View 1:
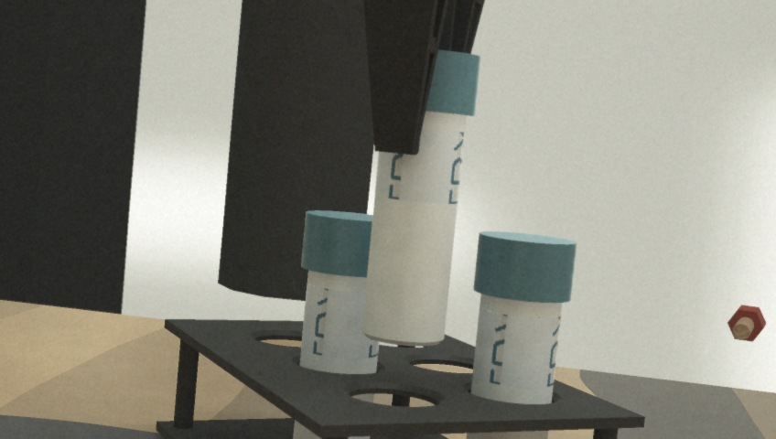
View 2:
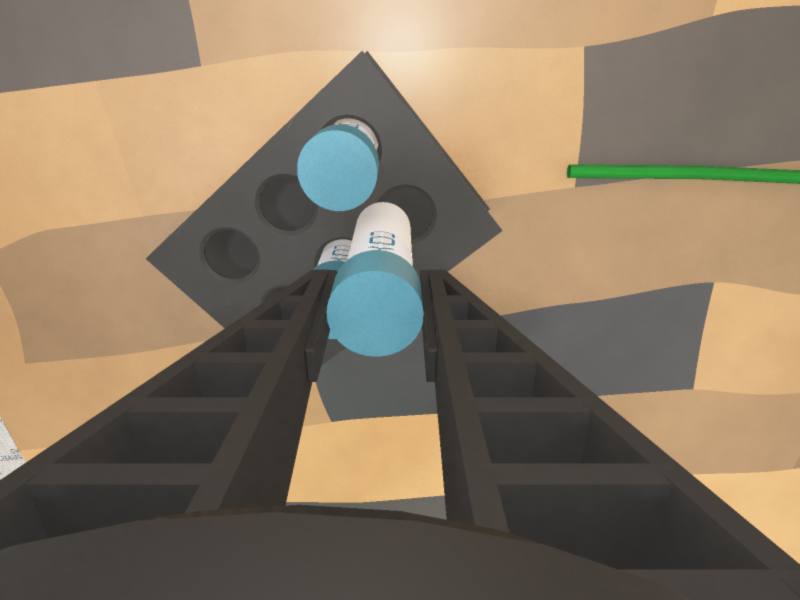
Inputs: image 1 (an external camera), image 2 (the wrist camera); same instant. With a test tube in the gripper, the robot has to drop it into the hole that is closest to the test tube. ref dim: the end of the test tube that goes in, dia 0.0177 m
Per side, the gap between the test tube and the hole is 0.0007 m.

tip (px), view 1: [402, 338]
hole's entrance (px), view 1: [394, 393]
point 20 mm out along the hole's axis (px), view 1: [403, 299]
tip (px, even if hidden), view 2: [383, 227]
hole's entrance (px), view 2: [405, 215]
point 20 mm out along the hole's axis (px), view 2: [406, 234]
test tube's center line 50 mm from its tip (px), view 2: [377, 293]
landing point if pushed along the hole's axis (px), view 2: [384, 218]
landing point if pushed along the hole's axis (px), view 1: [397, 386]

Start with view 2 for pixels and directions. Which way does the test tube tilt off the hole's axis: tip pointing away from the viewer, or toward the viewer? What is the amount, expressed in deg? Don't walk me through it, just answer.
0°

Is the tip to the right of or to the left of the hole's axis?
left

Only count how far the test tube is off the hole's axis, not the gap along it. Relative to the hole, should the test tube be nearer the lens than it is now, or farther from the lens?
Nearer

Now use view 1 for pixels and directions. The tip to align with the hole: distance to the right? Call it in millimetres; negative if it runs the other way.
-0.6

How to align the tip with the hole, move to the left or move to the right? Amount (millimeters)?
left, 0.6 mm
